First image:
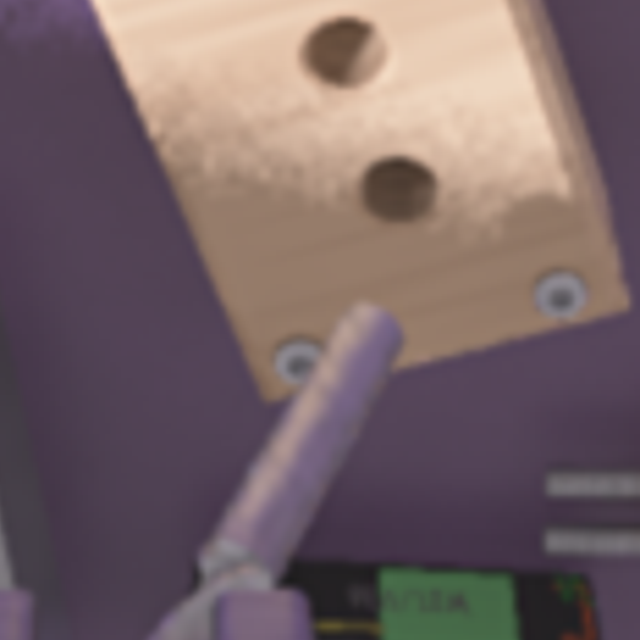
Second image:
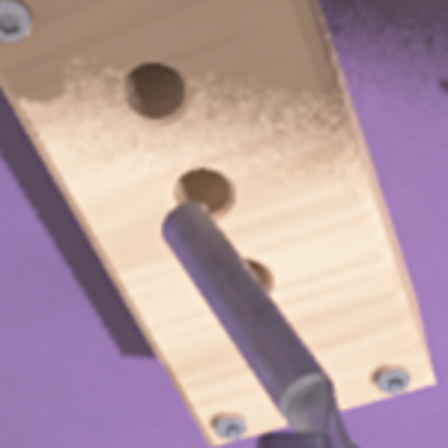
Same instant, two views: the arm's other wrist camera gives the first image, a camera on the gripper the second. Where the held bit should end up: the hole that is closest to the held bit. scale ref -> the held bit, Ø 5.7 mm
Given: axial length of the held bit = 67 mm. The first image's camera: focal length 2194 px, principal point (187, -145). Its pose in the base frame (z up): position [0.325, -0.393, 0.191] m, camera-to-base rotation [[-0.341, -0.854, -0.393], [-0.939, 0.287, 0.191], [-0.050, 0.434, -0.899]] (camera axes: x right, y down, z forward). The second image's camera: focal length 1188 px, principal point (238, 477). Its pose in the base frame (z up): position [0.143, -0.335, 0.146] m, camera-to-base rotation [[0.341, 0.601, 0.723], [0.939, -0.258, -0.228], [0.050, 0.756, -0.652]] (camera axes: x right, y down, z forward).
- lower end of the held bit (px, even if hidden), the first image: (374, 328)
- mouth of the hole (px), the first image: (399, 194)
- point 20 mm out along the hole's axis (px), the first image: (408, 331)
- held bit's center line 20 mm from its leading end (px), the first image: (284, 486)
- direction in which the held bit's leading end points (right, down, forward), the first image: [0.41, -0.42, 0.81]
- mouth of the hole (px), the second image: (154, 94)
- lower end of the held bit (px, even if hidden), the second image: (183, 222)
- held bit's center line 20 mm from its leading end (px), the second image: (263, 335)
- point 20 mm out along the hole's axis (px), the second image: (154, 197)
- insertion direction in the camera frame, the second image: [-0.05, -0.76, 0.65]
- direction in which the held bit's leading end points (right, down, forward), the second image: [-0.41, -0.68, 0.61]
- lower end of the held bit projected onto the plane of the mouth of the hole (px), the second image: (179, 107)
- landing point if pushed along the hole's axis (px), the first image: (368, 177)
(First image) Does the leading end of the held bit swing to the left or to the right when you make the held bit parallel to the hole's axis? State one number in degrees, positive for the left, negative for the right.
21
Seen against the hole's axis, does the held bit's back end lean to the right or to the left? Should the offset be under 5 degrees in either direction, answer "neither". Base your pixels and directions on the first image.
left
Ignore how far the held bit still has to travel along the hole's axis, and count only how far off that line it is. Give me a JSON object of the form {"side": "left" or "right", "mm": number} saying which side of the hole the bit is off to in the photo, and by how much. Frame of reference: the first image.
{"side": "left", "mm": 2.8}
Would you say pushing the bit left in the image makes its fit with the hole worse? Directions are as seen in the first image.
Yes
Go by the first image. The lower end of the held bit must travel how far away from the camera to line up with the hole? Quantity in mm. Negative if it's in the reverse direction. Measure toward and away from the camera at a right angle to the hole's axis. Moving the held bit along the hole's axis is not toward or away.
2.0
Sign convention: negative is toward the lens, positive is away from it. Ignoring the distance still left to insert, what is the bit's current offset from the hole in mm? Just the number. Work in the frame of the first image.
-2.0
